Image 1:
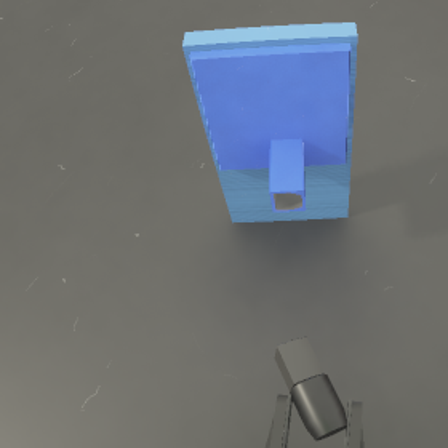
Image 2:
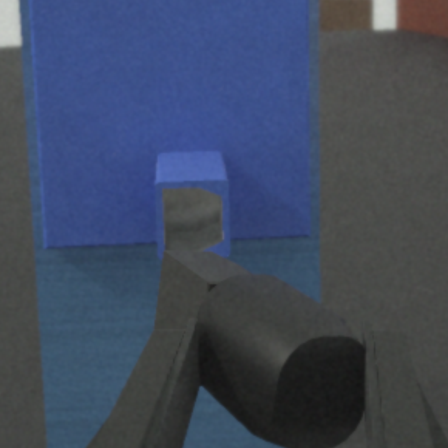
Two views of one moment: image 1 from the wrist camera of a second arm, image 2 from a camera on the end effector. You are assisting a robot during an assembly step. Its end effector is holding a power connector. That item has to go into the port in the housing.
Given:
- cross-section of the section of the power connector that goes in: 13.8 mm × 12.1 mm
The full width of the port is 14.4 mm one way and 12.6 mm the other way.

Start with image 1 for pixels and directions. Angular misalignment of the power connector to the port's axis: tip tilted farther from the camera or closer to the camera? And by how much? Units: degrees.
Farther, 2°
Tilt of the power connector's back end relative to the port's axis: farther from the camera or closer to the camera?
Closer
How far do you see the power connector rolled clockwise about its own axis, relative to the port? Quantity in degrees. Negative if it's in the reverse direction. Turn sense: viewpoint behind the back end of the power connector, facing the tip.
10
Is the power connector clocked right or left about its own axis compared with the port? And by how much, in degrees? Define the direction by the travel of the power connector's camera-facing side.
Right, 10°
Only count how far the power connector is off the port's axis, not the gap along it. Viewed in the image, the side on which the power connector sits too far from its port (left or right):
Left
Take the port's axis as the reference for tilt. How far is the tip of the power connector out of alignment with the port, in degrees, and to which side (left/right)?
22 degrees, left
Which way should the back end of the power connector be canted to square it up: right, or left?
It should be canted left.
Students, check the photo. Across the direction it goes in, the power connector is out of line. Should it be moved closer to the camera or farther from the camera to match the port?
Farther
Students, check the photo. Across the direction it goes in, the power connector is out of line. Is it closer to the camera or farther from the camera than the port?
Closer
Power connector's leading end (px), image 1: (290,346)
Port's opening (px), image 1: (288,201)
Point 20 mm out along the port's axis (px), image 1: (289,240)
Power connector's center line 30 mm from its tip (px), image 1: (324,417)
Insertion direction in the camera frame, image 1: [-0.05, -0.78, 0.62]
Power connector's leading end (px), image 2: (196,297)
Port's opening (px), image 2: (193,220)
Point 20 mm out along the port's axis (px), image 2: (194,248)
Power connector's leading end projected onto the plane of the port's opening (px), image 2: (190,181)
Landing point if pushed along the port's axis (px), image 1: (286,191)
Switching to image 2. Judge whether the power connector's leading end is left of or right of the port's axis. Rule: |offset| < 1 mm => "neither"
neither
